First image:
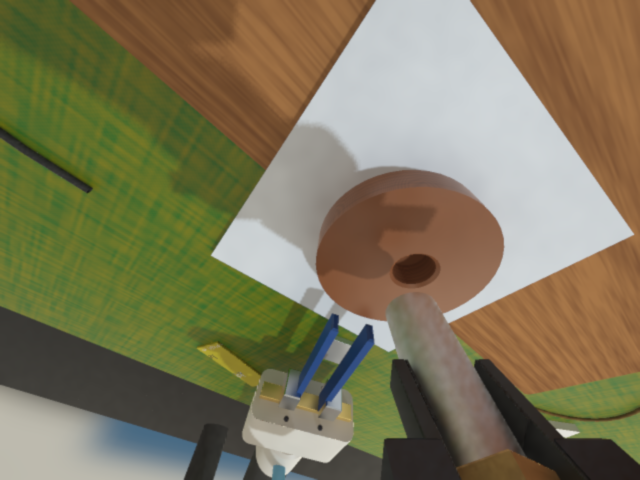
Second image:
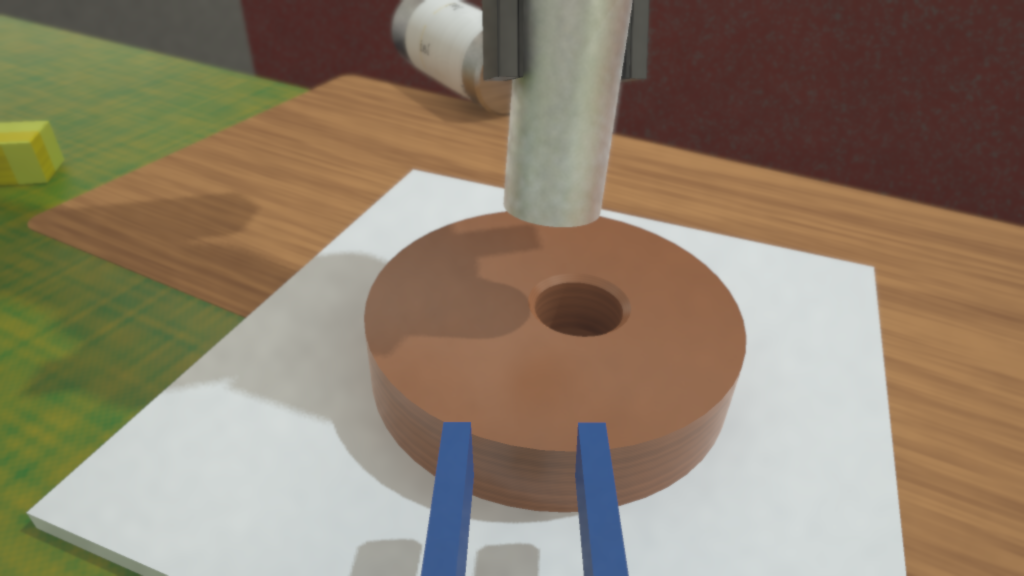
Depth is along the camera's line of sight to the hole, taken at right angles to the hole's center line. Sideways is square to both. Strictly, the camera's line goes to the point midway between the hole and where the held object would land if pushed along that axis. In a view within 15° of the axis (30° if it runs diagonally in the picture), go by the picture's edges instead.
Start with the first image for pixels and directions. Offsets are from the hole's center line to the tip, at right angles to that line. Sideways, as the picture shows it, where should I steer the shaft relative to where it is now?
Further right
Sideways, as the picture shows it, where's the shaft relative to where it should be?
Too far left
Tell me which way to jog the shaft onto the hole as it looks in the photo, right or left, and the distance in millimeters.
Right, 8 millimeters
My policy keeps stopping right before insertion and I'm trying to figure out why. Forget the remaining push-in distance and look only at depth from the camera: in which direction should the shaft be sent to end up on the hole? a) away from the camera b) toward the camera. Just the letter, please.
a
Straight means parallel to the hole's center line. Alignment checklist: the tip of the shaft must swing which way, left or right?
right
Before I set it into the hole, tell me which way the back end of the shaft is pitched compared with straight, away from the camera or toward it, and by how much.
Toward the camera by 4°
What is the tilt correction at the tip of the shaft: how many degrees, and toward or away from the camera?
4° toward the camera
